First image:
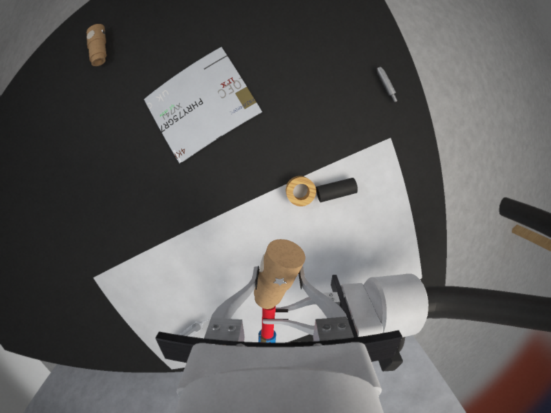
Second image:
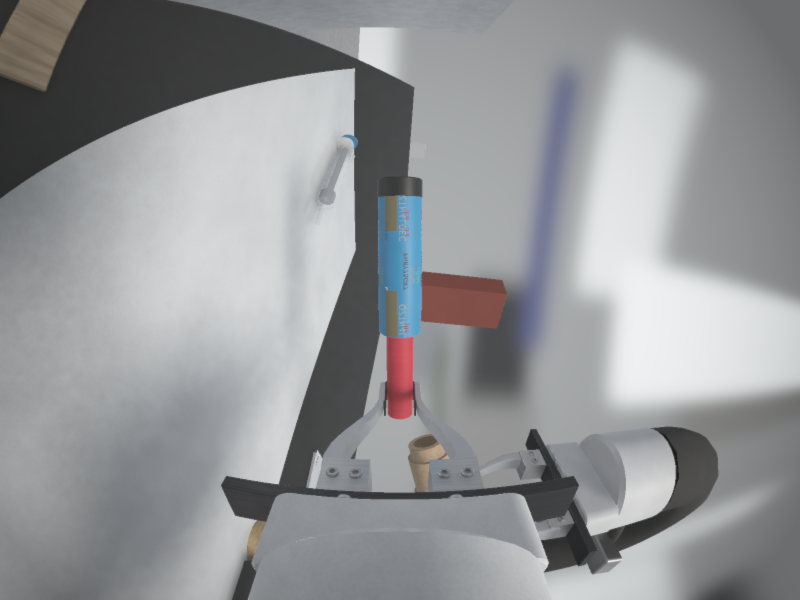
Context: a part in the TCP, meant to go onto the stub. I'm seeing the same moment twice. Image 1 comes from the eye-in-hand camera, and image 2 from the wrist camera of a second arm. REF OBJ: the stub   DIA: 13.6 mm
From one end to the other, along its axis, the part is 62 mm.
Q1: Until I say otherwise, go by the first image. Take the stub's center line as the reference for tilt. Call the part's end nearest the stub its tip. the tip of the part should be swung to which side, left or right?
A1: right
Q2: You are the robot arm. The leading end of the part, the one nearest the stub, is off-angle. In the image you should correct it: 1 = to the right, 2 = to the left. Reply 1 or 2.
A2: 1
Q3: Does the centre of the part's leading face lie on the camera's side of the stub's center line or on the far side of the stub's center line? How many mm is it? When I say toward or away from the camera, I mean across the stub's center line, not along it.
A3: camera's side, 15 mm
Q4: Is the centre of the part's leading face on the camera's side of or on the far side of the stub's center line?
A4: camera's side
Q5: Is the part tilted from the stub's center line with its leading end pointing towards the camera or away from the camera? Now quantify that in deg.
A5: away, 14°
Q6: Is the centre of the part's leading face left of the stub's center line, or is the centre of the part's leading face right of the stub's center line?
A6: left
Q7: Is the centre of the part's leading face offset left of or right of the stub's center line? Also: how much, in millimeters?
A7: left, 3 mm
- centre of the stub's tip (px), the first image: (269, 305)
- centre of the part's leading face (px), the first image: (265, 299)
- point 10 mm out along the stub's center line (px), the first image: (269, 298)
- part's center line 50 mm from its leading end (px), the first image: (281, 264)
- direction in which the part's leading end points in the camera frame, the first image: [-0.27, 0.80, 0.54]
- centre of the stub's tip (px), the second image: (400, 412)
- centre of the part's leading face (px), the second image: (425, 441)
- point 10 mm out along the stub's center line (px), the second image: (400, 427)
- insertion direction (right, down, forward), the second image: [0.00, -0.97, -0.23]
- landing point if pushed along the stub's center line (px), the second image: (427, 409)
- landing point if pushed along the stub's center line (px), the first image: (265, 316)
